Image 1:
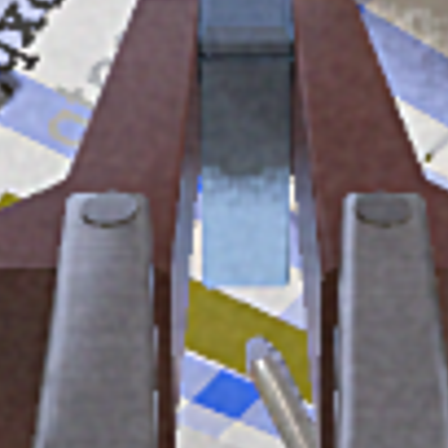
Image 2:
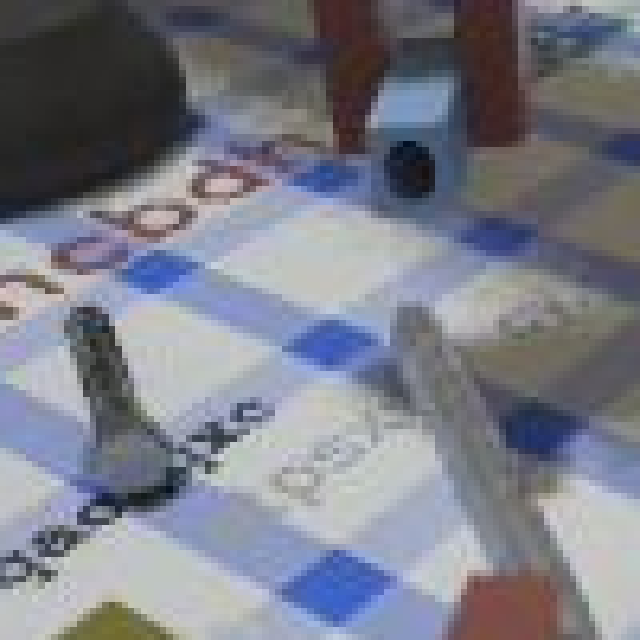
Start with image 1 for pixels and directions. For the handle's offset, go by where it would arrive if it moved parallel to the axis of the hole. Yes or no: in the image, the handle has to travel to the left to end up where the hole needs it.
Yes
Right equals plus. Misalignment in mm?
2 mm
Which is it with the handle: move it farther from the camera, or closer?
Move it closer to the camera, 9 mm.
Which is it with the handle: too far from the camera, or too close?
Too far from the camera, 9 mm.
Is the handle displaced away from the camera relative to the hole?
Yes
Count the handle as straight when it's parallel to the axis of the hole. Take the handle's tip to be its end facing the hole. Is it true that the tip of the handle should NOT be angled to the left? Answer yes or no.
yes
